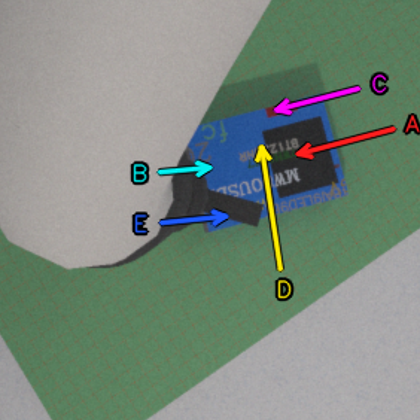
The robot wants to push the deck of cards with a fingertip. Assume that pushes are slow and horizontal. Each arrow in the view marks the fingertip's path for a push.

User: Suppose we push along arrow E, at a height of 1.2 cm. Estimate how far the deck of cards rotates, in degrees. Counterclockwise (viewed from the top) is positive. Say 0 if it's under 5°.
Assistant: 16
